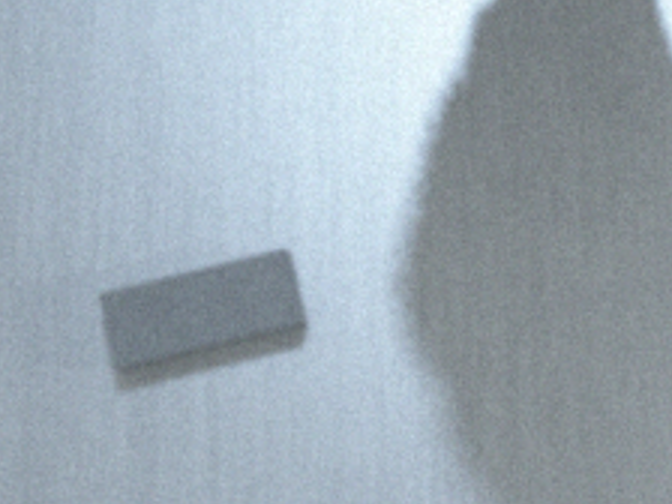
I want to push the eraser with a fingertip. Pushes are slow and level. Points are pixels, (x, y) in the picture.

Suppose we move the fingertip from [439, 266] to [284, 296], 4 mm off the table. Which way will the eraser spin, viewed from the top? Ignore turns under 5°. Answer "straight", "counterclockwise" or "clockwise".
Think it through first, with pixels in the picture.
In the picture, it goes mostly left.
The center of mass is at [205, 310].
The push's line passes through the center of mass.
Pushing left, through the center of mass, slides it with almost no turn.
Answer: straight
